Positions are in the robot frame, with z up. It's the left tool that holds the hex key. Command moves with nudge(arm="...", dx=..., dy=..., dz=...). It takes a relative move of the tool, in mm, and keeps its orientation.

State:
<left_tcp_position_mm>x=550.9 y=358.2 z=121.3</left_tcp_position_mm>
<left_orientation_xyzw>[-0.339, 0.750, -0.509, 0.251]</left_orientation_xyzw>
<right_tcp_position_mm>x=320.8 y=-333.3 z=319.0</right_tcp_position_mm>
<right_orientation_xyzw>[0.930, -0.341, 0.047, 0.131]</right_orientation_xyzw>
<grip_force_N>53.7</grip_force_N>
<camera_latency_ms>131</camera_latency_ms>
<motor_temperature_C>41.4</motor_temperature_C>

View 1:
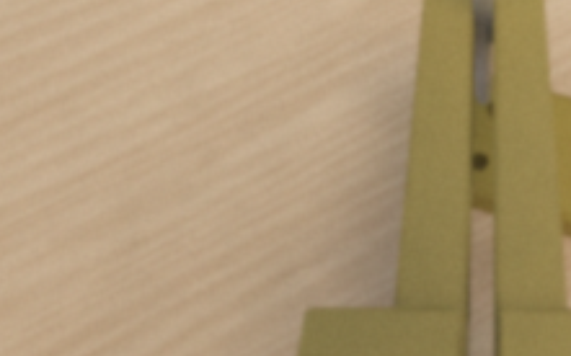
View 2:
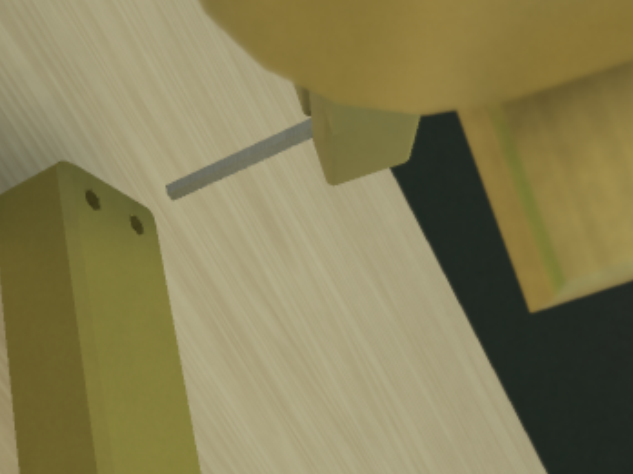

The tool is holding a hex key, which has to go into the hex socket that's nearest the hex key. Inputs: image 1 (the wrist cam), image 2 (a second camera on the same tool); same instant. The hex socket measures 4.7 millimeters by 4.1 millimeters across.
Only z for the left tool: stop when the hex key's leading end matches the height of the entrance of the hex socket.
nudge(arm="left", dx=0.0, dy=0.0, dz=-9.6)

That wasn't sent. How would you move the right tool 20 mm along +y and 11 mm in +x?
nudge(arm="right", dx=11.0, dy=20.0, dz=0.0)
